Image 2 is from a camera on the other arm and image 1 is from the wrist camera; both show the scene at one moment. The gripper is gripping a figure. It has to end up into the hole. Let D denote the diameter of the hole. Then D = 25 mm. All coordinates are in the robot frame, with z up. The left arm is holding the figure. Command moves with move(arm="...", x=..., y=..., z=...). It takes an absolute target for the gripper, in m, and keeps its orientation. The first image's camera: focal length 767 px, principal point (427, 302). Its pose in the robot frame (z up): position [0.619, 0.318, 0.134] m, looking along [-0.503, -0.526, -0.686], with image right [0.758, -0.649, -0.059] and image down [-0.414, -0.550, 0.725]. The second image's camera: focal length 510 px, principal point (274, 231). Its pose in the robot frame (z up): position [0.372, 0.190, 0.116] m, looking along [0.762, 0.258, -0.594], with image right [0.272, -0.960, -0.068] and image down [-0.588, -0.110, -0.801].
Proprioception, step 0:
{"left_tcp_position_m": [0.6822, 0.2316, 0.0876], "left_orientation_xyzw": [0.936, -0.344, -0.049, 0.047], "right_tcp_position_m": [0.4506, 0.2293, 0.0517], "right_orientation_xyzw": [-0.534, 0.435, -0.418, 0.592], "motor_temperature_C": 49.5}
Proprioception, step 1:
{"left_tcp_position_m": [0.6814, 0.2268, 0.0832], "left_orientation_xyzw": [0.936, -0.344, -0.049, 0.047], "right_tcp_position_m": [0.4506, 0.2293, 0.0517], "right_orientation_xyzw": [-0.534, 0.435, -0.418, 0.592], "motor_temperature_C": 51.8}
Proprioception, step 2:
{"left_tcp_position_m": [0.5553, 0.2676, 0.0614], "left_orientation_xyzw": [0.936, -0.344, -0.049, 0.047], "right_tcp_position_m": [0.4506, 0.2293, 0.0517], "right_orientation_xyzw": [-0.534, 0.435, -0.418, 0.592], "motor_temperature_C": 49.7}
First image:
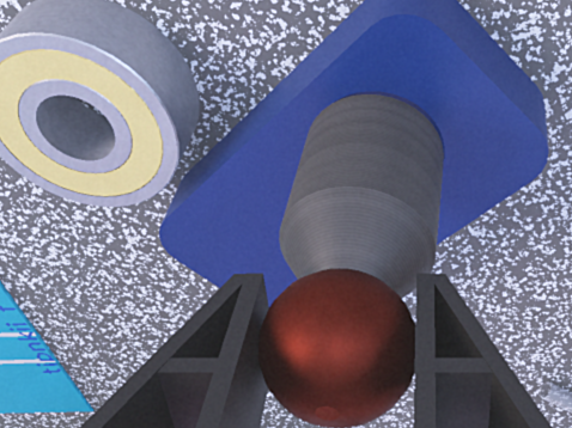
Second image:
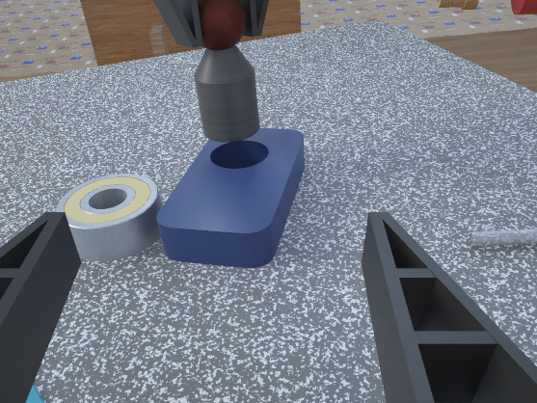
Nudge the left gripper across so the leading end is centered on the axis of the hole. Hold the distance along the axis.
move(arm="left", x=0.5510, y=0.2637, z=0.0614)
